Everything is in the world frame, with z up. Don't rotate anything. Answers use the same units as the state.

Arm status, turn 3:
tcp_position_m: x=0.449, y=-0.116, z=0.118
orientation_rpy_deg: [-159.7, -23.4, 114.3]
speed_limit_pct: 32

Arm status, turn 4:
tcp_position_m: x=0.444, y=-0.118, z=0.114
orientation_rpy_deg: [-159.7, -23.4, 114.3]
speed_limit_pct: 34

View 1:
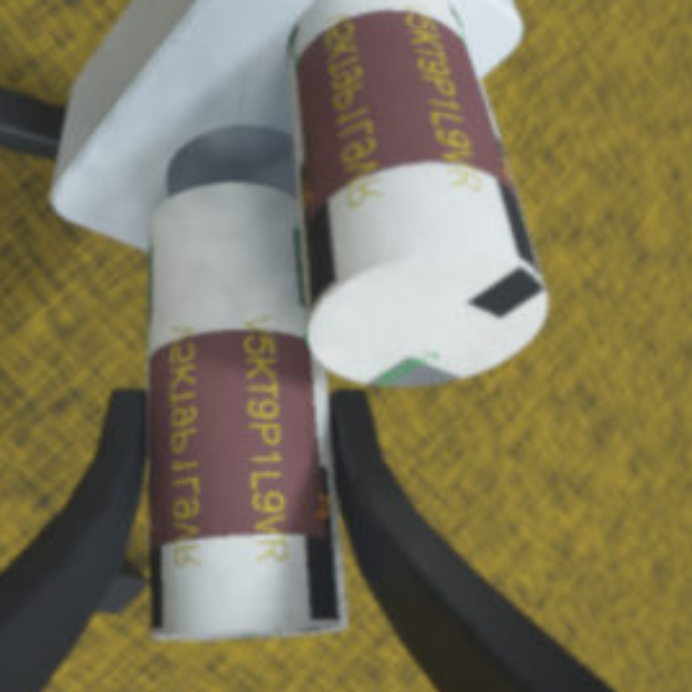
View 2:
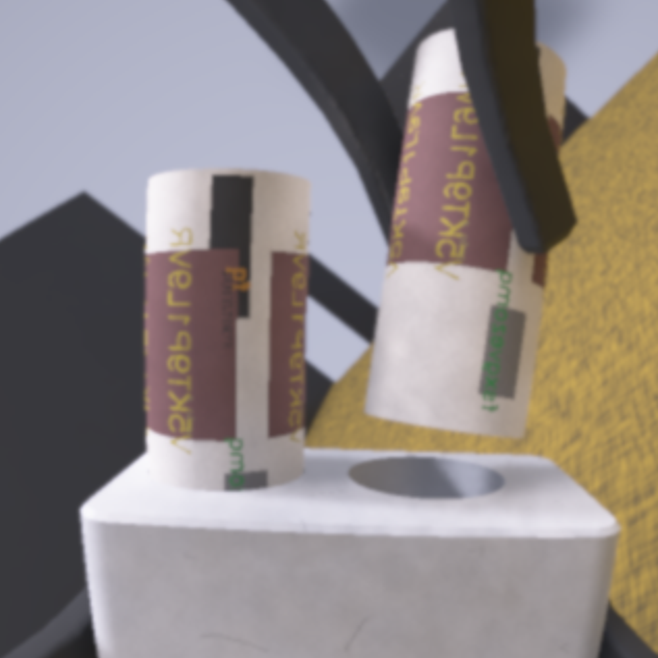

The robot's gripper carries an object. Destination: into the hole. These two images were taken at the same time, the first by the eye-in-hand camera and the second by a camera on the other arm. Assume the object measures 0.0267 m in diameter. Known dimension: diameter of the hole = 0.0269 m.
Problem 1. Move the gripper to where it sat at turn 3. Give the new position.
x=0.449, y=-0.116, z=0.118
